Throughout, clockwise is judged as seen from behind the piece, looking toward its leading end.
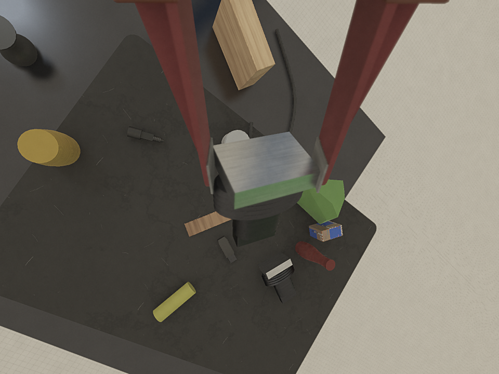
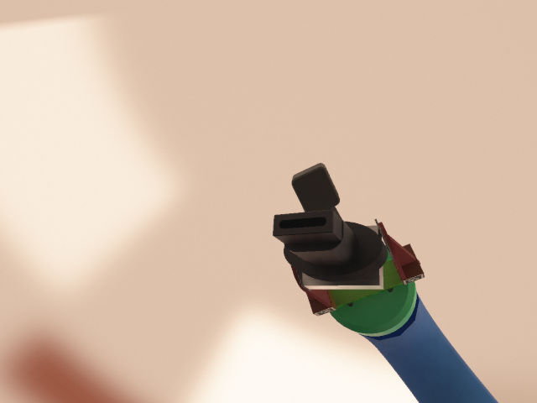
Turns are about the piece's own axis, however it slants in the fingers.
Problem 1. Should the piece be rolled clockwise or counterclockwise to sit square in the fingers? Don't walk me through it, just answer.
clockwise
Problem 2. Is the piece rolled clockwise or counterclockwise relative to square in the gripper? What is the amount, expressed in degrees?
counterclockwise, 21°
